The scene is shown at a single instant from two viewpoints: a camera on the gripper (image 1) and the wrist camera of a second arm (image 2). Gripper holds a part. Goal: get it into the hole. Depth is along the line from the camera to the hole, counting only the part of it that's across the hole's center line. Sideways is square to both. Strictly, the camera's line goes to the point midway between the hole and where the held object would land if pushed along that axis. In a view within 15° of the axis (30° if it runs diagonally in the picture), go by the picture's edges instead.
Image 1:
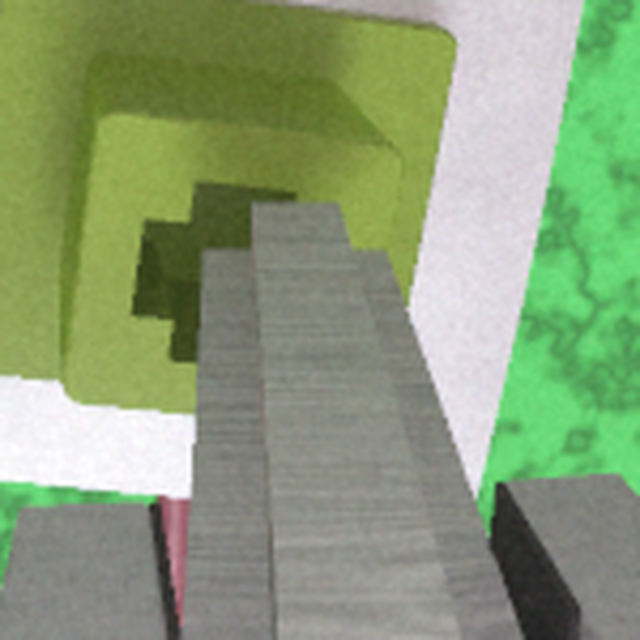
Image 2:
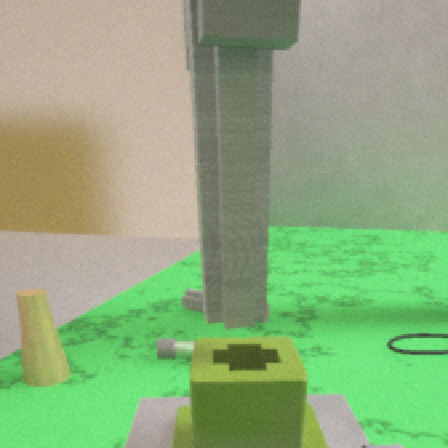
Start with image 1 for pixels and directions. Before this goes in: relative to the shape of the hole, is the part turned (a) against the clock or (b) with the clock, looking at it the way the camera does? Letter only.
a

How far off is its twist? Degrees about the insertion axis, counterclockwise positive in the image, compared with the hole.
+9

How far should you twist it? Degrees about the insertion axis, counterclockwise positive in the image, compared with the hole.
-9

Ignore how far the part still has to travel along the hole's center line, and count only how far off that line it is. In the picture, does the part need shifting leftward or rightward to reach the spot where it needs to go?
It needs shifting leftward.

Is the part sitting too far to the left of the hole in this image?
No

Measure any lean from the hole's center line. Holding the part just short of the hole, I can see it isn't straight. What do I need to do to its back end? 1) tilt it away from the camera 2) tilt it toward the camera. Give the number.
1

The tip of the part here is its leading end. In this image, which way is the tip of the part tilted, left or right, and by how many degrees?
Right, 5 degrees

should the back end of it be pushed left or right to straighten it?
right

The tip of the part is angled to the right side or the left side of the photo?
It is angled to the right side.
